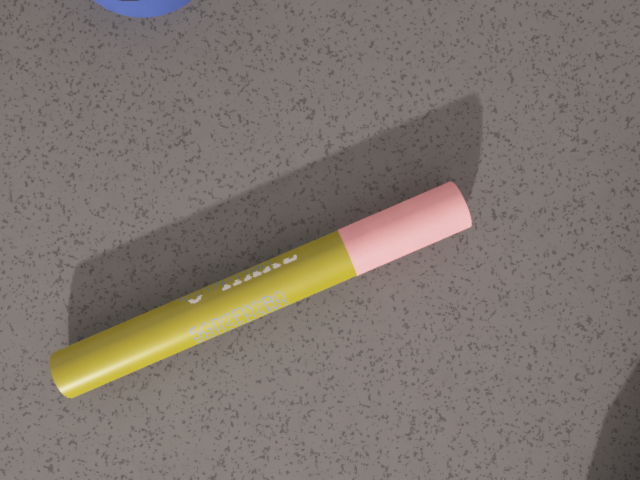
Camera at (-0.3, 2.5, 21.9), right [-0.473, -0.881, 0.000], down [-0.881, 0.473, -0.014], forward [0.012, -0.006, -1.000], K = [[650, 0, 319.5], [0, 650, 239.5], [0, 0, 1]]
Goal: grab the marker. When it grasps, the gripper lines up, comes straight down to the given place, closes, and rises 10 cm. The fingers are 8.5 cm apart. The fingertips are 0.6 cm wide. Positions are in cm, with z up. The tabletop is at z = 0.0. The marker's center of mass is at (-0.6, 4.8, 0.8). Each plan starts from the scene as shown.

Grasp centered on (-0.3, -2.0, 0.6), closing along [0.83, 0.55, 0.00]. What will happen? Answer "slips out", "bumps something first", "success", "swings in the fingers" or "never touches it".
slips out

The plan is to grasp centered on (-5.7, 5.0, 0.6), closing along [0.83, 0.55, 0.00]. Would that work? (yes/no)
no

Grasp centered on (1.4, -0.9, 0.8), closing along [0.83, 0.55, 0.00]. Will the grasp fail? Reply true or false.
true

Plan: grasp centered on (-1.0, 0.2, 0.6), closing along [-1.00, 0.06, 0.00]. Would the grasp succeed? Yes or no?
Yes

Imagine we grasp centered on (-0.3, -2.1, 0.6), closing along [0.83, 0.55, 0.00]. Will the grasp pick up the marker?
No.

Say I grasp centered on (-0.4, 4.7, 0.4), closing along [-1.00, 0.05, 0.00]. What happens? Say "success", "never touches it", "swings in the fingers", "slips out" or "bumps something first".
success

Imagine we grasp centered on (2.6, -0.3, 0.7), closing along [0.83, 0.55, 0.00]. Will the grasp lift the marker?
No.

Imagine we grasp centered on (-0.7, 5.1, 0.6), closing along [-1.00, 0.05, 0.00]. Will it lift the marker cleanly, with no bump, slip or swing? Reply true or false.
true

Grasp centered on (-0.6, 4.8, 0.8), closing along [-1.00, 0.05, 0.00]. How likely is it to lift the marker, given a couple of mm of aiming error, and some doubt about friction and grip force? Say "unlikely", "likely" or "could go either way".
likely

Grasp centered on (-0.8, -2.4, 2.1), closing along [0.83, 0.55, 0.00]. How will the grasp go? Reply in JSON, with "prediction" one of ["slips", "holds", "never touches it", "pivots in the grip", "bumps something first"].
{"prediction": "never touches it"}
